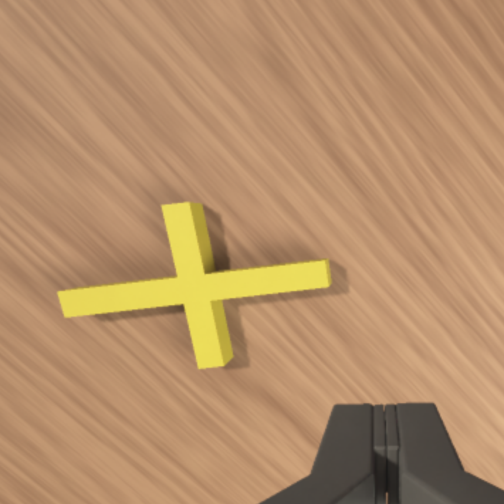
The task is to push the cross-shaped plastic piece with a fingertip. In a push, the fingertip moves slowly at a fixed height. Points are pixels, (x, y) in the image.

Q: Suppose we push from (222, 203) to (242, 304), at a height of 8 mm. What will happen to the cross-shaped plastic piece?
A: It slides, and turns clockwise by about 20° (seen from above).
